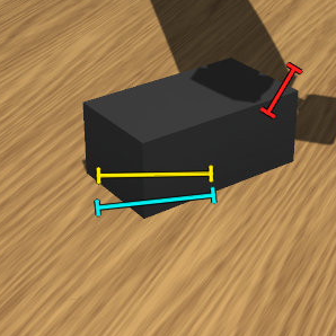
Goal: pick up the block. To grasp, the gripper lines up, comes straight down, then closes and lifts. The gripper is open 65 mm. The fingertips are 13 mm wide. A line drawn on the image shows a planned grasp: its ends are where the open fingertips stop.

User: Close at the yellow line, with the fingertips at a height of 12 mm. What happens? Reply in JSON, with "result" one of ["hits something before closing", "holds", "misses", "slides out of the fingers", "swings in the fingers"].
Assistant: {"result": "hits something before closing"}
